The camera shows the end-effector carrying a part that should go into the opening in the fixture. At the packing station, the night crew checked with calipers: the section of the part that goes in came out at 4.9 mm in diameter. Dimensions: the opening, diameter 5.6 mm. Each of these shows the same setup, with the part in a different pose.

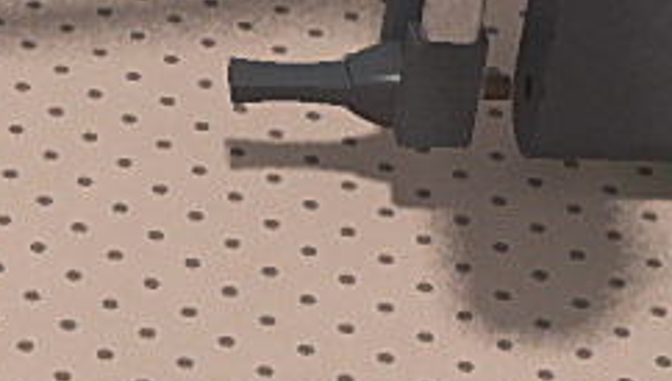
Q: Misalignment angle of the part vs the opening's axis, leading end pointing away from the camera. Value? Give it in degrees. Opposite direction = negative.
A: 0.0
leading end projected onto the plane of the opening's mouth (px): [528, 88]

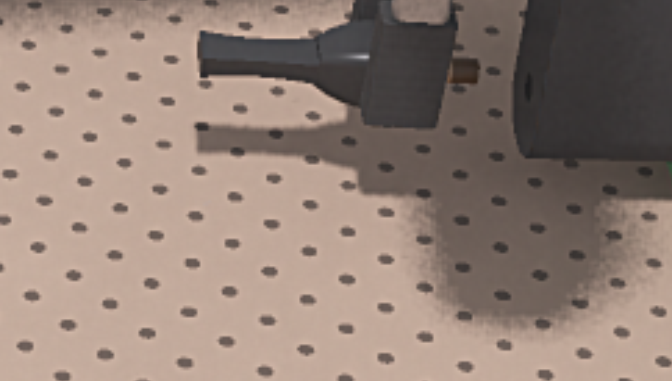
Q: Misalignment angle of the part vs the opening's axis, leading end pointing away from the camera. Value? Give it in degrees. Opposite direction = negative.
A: 0.3
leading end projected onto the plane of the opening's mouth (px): [527, 72]

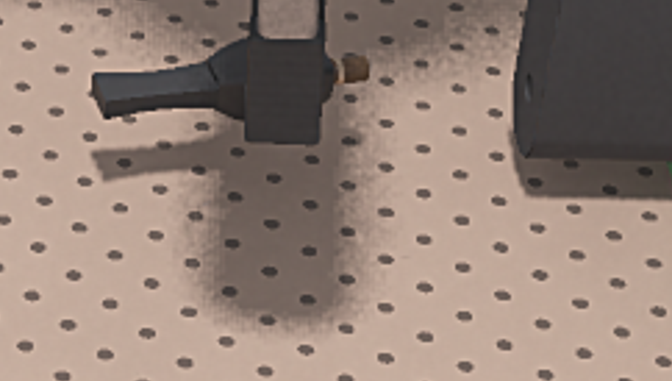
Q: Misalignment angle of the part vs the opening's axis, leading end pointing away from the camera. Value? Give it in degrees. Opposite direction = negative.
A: 9.9
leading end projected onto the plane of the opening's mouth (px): [522, 72]

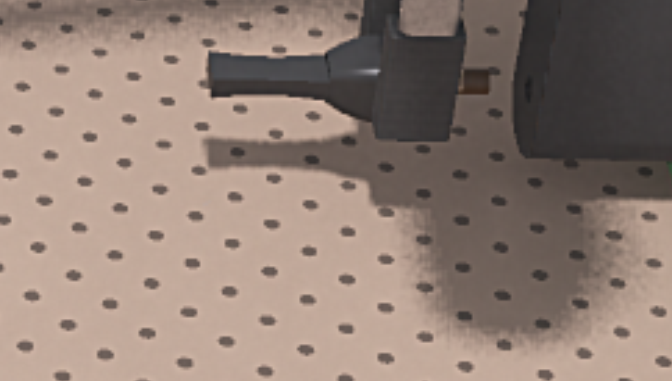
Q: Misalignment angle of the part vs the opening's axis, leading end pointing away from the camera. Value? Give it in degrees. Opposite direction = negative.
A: 0.2
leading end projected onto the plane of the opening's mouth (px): [529, 82]

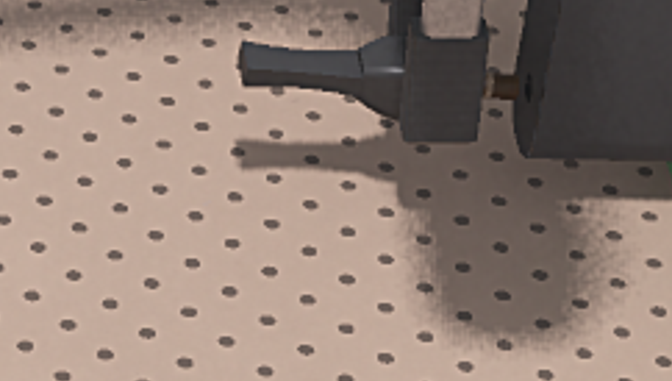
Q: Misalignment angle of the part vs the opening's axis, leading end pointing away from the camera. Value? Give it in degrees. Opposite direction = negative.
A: 4.1
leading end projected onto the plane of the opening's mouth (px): [528, 87]

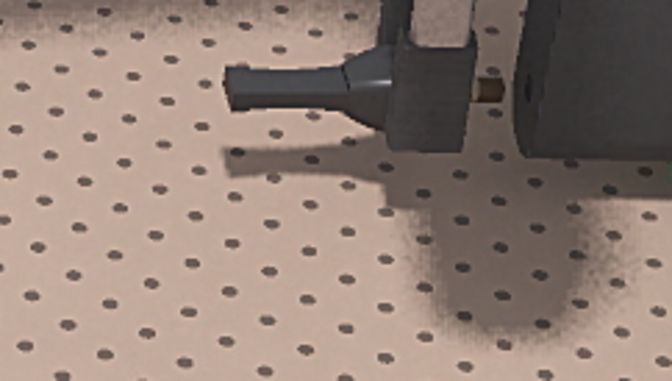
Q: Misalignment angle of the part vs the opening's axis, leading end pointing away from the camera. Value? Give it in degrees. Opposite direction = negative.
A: 5.0
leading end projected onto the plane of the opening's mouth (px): [525, 89]

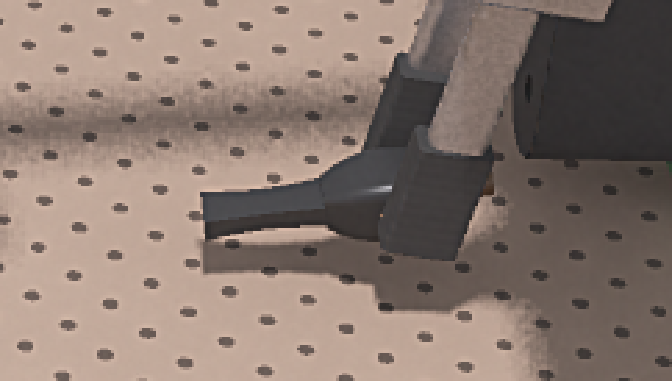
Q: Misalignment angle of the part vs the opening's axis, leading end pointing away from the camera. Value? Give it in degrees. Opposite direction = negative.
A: -7.4
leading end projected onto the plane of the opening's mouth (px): [555, 183]

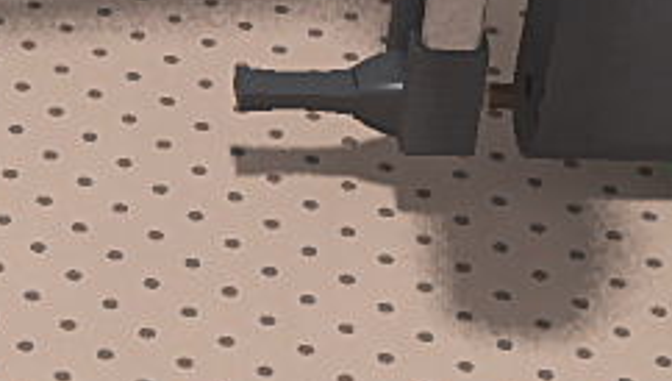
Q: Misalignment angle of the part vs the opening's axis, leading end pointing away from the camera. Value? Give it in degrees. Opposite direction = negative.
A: 2.2
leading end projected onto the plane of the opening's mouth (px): [527, 96]
